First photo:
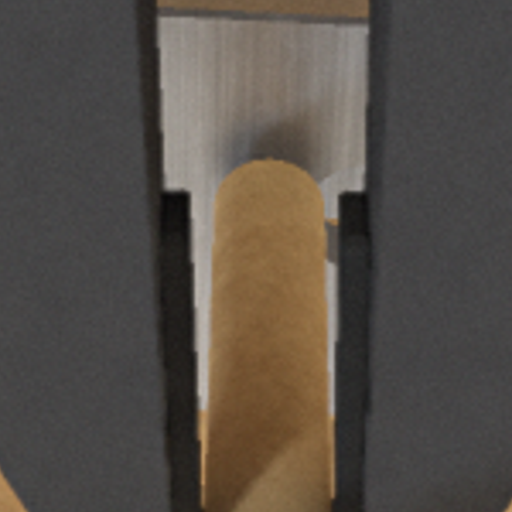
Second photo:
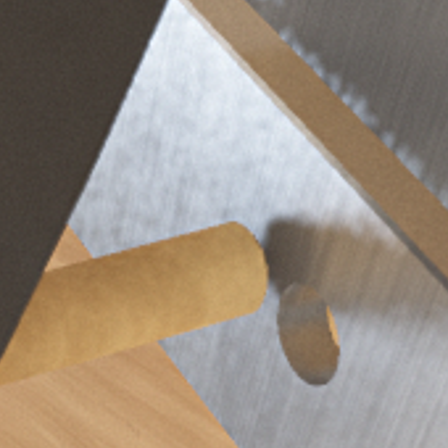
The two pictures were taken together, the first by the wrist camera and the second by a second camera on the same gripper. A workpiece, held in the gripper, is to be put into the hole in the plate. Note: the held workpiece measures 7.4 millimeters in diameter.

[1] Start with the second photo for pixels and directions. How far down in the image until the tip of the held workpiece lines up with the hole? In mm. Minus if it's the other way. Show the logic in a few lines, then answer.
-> Tip at (244, 266), hole at (307, 335)
Gap along the axis ≈ 2.3 mm
Pushed straight in, it lands at (269, 259)
Its miss has a component of 83.5 px up in the image
Scale that way ≈ 12.65 px/mm
Offset = 83.5 / 12.65 = 6.6 mm
Answer: 6.6

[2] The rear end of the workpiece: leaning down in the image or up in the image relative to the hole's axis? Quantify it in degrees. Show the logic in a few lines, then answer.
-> Tip at (244, 266)
10 mm back along its center line: (135, 297)
If it were straight, that would be at (135, 297)
The difference has a component of 1.0 px up in the image
At about 12.94 px/mm, that's 1.0 / 12.94 = 0.1 mm
Its rear end leans asin(0.1 / 10) = 1° that way, so its tip points down in the image
Answer: 1° up

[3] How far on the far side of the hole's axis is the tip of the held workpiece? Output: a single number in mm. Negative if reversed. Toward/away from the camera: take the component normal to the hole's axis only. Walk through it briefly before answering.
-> The second photo: tip at (244, 266), hole at (307, 335)
The first photo: tip at (269, 204), hole at (364, 219)
Let g be the gap along the axis, d the offset away from the second photo's camera, and s the offset downward in the second photo
s ≈ -6.6 mm
In the second photo it looks 3.2 mm out along the axis: 0.85 g + 0.53 d + 0.01 s = 3.2
In the first photo it looks -6.3 mm across the axis (right is positive): -0.74 d + 0.67 s = -6.3
Solving: g = 2.3 mm, d = 2.5 mm
Answer: 2.5
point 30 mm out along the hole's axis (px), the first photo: (381, 510)
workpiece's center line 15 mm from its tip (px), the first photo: (268, 342)
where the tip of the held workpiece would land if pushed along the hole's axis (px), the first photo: (269, 185)
